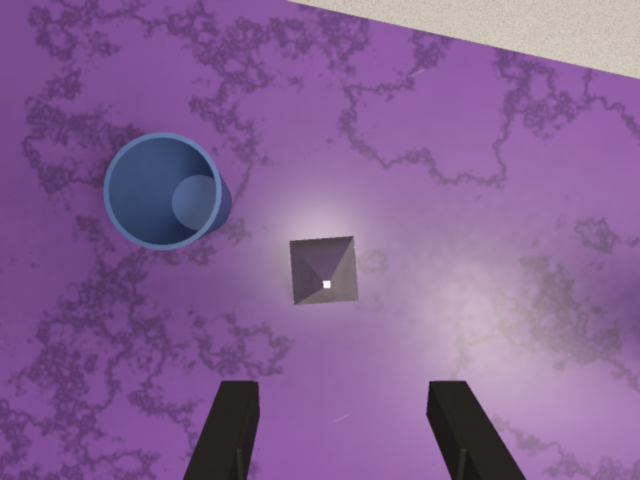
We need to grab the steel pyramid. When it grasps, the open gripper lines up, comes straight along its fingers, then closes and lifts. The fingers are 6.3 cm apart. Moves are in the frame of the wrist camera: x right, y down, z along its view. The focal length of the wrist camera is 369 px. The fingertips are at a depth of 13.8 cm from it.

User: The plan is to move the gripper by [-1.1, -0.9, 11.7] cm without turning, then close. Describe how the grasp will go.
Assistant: The fingers miss it, and close on air.

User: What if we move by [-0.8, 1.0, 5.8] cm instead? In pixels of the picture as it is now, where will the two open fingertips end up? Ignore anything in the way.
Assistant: [262, 369] and [380, 369]

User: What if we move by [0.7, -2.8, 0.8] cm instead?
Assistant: [279, 318] and [437, 318]

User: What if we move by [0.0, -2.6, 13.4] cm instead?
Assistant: [289, 284] and [374, 284]

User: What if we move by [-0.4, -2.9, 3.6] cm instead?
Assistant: [263, 303] and [396, 303]
